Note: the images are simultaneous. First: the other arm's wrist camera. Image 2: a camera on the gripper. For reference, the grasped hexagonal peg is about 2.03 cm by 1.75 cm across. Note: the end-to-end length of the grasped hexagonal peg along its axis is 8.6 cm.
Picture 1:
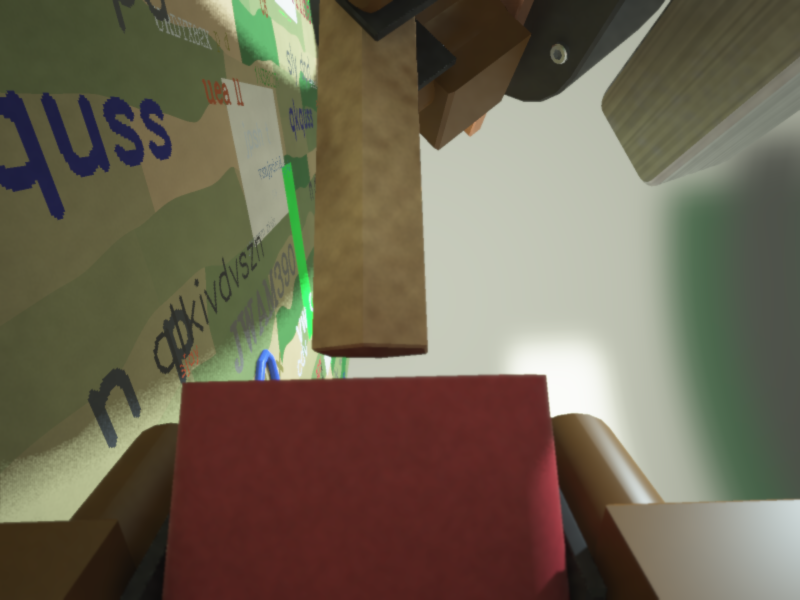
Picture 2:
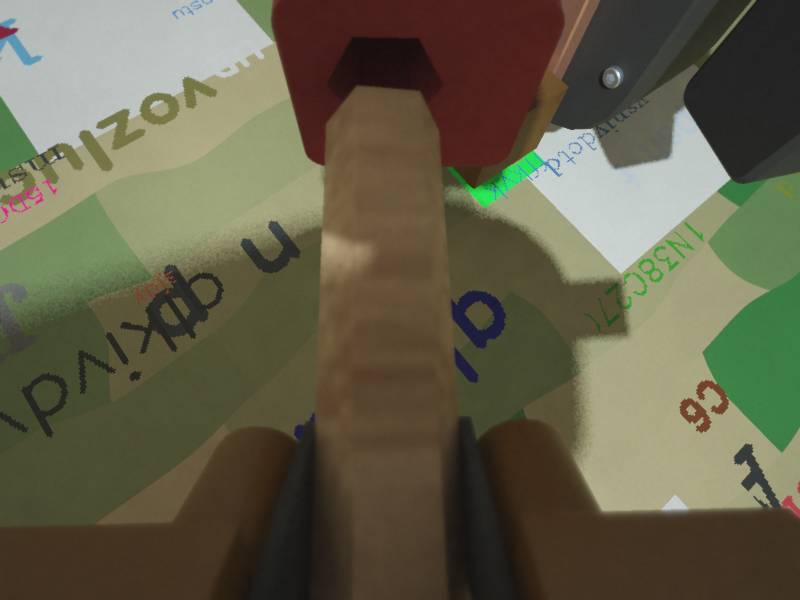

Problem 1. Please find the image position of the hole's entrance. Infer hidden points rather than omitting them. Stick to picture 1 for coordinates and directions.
[400, 384]
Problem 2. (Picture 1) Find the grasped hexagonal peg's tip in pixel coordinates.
[373, 353]
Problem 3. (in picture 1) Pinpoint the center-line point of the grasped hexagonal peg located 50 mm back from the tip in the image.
[371, 87]
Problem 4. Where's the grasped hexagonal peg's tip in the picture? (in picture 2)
[383, 125]
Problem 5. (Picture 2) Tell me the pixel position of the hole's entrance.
[385, 84]
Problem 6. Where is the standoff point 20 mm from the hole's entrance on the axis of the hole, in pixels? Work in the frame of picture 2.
[387, 182]
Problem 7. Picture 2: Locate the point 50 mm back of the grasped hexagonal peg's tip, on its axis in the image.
[388, 413]
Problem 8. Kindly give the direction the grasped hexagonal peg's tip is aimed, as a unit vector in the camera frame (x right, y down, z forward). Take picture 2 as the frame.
[-0.03, -0.94, 0.33]
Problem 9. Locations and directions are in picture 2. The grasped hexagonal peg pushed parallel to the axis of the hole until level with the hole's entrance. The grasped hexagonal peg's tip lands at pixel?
[383, 103]
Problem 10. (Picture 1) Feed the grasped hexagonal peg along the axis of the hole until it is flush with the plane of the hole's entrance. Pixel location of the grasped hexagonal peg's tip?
[373, 385]
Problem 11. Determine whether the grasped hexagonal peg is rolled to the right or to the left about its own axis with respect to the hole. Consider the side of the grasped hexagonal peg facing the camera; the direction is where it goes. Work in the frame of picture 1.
Left
